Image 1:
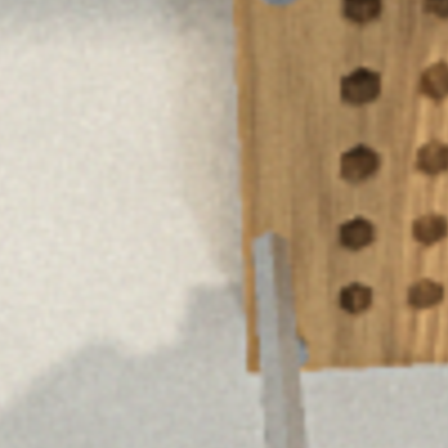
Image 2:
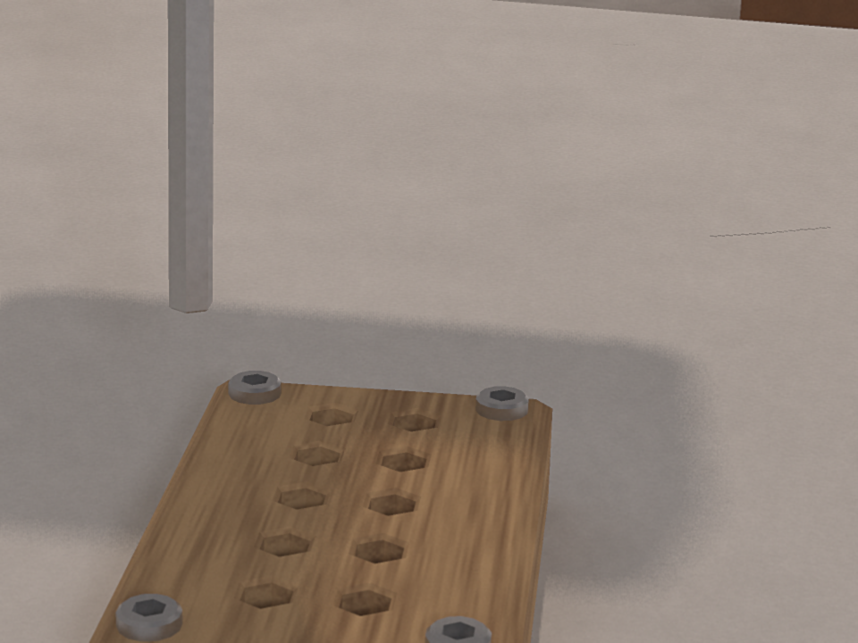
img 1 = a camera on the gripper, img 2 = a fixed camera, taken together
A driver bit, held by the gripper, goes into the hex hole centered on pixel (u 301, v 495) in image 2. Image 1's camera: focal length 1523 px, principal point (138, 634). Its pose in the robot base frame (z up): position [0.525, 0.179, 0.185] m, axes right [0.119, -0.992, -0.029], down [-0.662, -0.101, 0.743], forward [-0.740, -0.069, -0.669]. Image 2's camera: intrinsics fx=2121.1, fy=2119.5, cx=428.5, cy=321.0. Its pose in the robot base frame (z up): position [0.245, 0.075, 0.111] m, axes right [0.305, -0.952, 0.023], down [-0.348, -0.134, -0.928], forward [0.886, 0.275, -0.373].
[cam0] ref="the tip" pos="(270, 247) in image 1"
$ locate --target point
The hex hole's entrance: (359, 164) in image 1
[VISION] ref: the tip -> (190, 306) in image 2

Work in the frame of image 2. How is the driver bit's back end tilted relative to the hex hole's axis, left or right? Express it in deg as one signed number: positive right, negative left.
1
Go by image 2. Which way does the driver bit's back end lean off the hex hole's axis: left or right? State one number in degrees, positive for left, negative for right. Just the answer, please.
-1
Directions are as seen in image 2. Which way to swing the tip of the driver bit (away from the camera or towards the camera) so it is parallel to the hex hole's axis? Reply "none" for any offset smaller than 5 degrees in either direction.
none
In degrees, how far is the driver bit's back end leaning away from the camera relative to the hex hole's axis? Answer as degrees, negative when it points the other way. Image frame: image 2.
1
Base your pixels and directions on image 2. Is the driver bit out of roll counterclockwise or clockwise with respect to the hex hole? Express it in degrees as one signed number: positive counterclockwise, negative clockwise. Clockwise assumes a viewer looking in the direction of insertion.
0
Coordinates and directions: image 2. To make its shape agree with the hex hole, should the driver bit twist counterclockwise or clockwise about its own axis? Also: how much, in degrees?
0 degrees
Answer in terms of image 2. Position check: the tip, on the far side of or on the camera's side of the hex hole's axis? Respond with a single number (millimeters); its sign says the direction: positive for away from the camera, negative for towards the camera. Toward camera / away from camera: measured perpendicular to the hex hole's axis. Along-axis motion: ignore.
3.8
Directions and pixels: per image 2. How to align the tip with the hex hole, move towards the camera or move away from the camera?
towards
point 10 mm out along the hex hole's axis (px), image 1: (364, 209)
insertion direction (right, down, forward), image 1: [0.03, -0.74, 0.67]
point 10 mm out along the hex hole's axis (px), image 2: (301, 406)
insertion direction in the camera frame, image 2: [-0.02, 0.93, 0.37]
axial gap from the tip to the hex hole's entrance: 19.4 mm
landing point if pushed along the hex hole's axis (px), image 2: (194, 480)
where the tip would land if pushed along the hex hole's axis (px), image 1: (266, 157)
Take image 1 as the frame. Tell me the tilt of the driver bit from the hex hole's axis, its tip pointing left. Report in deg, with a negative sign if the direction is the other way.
1
